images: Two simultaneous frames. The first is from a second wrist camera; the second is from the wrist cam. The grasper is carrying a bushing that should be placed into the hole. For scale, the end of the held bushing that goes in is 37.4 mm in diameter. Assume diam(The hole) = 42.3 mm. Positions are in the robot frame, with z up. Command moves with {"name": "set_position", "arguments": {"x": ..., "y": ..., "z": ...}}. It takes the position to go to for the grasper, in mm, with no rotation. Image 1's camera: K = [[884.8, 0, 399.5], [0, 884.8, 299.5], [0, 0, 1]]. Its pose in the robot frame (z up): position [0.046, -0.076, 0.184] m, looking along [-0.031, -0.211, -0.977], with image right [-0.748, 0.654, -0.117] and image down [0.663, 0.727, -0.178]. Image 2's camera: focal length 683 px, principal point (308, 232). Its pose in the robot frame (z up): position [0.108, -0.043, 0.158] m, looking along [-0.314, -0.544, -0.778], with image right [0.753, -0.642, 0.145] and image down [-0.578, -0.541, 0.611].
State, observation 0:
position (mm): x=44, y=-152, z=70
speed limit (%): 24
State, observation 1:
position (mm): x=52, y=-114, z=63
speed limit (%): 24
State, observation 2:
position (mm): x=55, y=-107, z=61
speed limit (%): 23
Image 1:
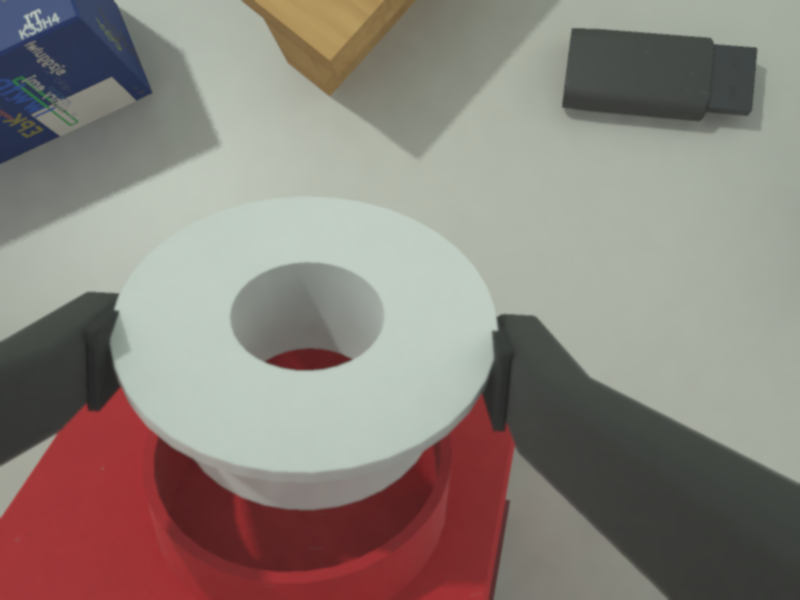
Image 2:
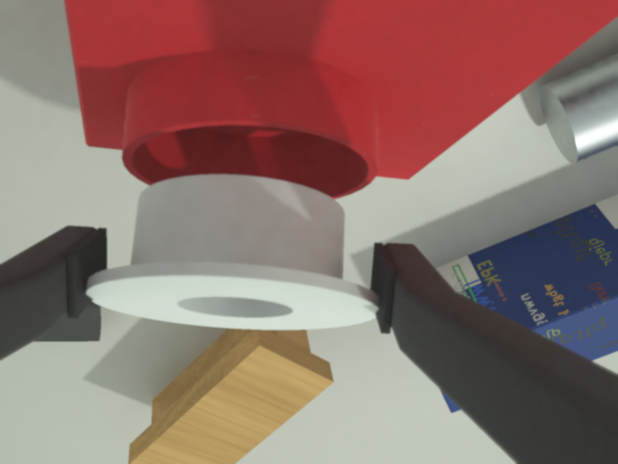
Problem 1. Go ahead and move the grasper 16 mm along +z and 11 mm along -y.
{"name": "set_position", "arguments": {"x": 55, "y": -118, "z": 77}}
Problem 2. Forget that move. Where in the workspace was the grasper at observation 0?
x=44, y=-152, z=70
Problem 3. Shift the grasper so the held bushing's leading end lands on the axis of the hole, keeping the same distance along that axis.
{"name": "set_position", "arguments": {"x": 58, "y": -106, "z": 63}}
